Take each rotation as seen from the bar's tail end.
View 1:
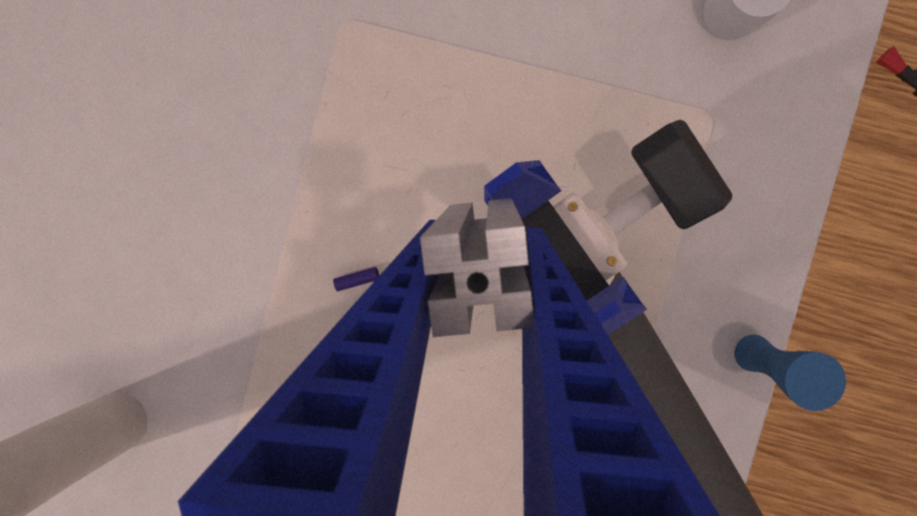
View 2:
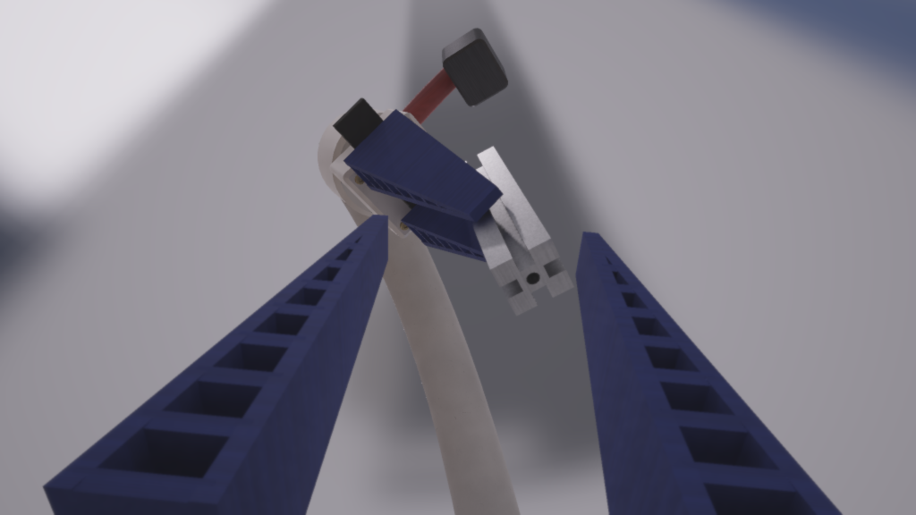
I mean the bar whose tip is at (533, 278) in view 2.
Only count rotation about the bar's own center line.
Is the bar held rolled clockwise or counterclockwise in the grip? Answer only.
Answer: Counterclockwise
